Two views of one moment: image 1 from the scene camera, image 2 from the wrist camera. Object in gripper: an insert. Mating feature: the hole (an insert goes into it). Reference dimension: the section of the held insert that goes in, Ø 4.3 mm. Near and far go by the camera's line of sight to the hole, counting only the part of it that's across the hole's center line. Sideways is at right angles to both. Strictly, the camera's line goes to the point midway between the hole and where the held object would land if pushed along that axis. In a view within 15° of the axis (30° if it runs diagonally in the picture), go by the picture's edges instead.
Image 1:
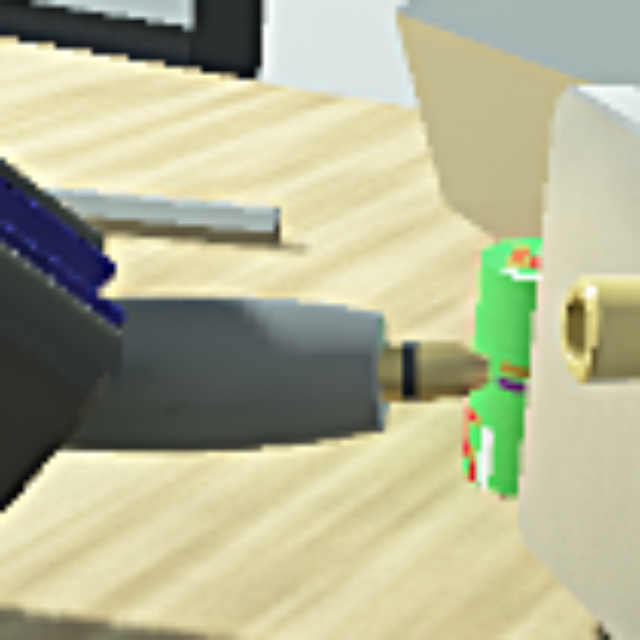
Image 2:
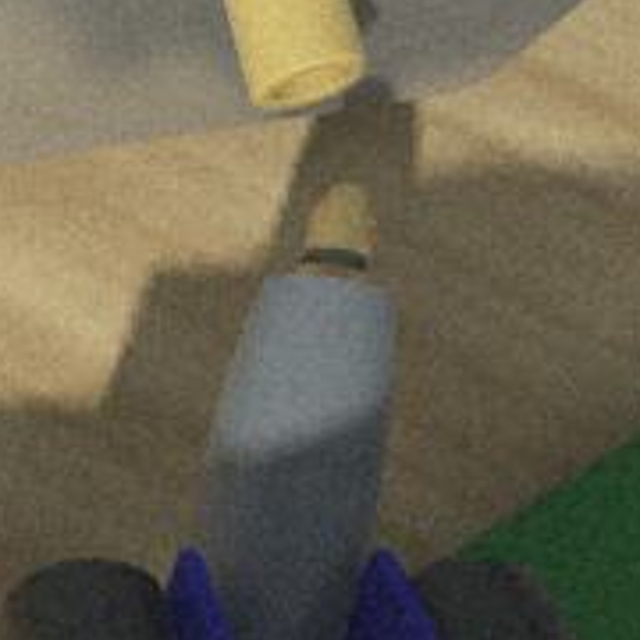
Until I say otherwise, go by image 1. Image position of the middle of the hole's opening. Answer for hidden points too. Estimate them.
x=576, y=330

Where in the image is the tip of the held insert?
x=490, y=371

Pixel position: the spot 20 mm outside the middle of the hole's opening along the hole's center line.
x=315, y=332

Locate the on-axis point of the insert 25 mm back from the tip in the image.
x=148, y=374

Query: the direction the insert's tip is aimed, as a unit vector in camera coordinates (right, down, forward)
[1.00, -0.01, -0.01]

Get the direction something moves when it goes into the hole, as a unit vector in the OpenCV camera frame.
[0.92, -0.01, 0.40]

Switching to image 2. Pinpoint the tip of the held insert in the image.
x=348, y=188

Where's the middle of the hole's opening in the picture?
x=309, y=86

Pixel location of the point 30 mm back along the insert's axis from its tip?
x=265, y=596

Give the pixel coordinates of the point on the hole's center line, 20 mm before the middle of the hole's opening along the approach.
x=386, y=353

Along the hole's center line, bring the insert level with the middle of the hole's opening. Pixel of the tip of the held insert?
x=321, y=97

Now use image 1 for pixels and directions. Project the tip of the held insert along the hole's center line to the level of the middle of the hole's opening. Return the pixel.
x=583, y=369

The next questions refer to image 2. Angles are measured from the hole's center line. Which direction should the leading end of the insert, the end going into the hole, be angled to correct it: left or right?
left

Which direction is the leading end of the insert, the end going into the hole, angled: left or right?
right

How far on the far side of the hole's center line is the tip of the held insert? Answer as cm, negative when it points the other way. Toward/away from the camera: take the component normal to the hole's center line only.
0.3
